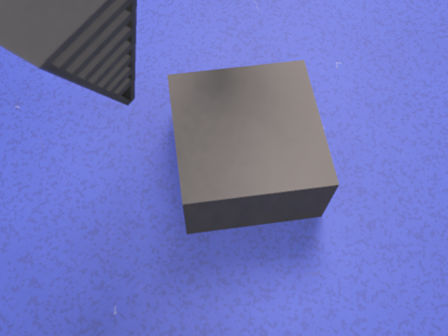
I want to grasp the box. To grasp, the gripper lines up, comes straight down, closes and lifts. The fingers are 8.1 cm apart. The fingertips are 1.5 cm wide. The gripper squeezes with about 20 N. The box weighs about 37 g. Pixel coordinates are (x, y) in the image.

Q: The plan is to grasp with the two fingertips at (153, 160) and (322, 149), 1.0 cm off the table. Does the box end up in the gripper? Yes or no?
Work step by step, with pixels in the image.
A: Way in: clear.
The fingers overlap it by 2.6 cm from their tips.
Width at the pads: 6.4 cm
Once gripped, the pads press on it head-on.
Weight: about 37 g
Center of mass: (245, 146), 0.0 cm horizontally from the middle of where it's gripped
The pads can hold that.
Answer: Yes
